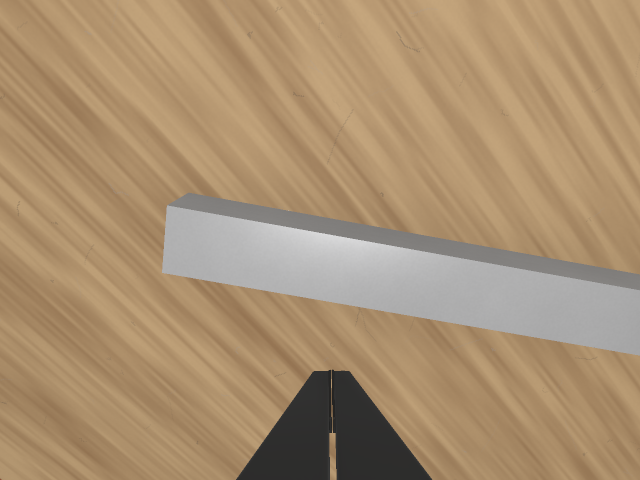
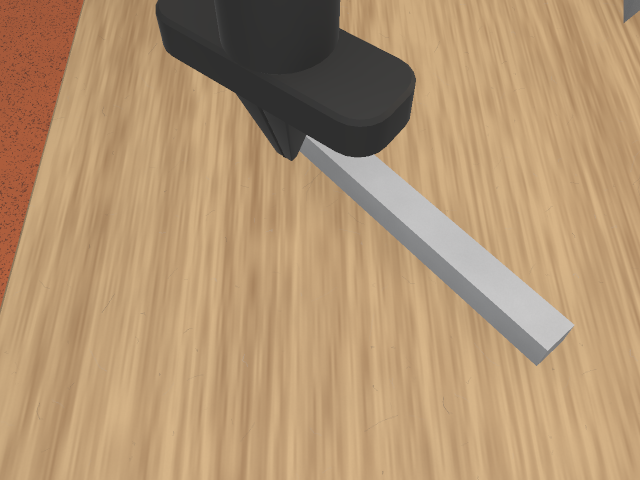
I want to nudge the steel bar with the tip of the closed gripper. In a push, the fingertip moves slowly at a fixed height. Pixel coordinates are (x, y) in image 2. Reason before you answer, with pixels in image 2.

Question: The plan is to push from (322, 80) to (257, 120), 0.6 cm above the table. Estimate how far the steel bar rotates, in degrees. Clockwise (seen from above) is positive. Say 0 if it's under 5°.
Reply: Center of mass: (395, 205)
Looking along the push, its line passes 10.5 cm right of the center of mass.
Pushing on the right turns it counterclockwise.
Answer: -13
